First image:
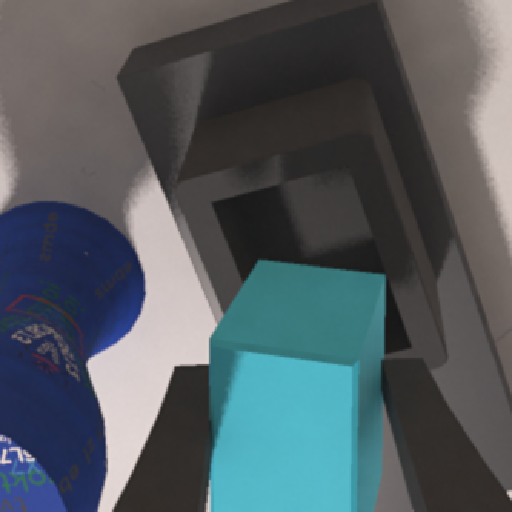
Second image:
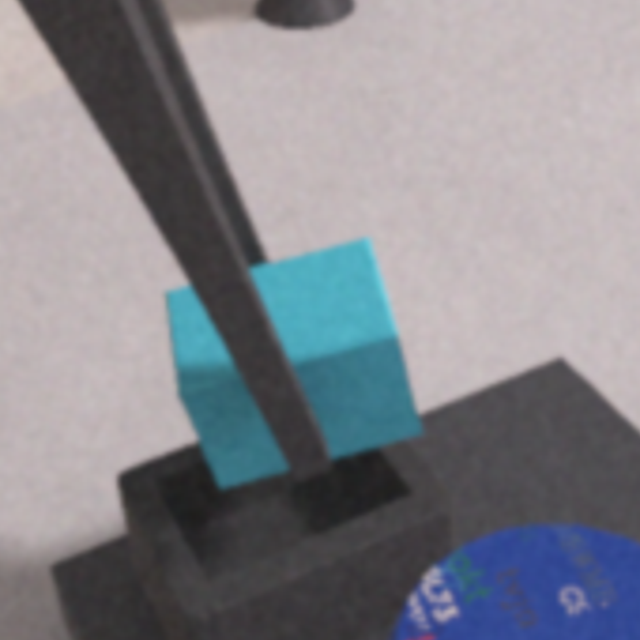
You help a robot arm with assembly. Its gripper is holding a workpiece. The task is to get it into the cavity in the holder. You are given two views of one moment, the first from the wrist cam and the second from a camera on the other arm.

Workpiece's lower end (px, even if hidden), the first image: (321, 363)
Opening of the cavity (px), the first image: (313, 276)
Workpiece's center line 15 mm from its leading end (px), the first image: (301, 415)
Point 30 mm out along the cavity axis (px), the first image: (307, 396)
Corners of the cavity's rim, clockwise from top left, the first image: (210, 202), (347, 165), (412, 348), (280, 379)
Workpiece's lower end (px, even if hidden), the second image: (311, 412)
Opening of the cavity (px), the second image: (281, 487)
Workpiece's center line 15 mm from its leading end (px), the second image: (293, 359)
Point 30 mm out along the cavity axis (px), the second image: (267, 356)
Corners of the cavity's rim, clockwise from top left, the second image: (152, 481), (345, 404), (413, 493), (207, 582)
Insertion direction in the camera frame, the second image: [0.07, 0.83, 0.55]
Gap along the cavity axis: 14.8 mm
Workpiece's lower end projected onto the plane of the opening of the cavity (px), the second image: (316, 474)
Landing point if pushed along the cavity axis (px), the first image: (322, 307)
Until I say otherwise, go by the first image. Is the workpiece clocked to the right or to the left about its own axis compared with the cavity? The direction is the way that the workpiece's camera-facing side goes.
Right
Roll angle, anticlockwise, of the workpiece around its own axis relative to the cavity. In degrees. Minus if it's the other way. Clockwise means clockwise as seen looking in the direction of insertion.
-18
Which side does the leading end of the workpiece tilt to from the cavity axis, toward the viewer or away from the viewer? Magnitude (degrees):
Away, 9°
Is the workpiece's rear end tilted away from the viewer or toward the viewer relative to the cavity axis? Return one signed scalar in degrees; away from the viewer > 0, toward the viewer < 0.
-9
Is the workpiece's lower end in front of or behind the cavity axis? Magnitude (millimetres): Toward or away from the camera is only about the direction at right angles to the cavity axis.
Behind, 6.4 mm
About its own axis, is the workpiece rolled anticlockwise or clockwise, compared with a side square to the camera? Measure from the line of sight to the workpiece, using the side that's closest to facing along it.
Anticlockwise
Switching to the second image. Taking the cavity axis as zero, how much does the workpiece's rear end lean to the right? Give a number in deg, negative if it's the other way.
-9
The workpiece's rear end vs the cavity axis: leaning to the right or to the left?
Left
